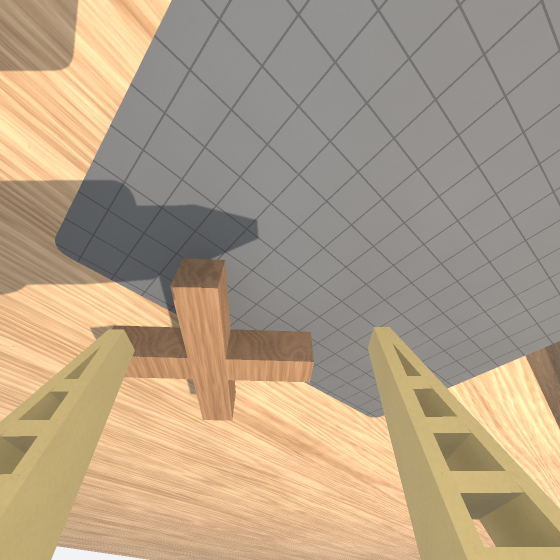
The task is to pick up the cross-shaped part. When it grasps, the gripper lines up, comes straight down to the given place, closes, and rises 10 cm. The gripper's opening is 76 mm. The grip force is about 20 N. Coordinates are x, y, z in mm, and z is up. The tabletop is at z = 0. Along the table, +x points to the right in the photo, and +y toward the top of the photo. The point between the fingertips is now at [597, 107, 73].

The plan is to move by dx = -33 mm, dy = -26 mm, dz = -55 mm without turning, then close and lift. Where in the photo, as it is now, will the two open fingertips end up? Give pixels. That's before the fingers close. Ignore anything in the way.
[124, 288] and [270, 286]

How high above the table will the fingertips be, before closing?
18 mm

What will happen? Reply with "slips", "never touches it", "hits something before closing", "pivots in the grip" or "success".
success

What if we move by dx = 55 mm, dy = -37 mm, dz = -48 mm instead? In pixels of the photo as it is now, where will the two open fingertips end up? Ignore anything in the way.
[293, 312] and [437, 310]

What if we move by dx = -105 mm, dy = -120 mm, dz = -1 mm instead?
[17, 472] and [148, 471]
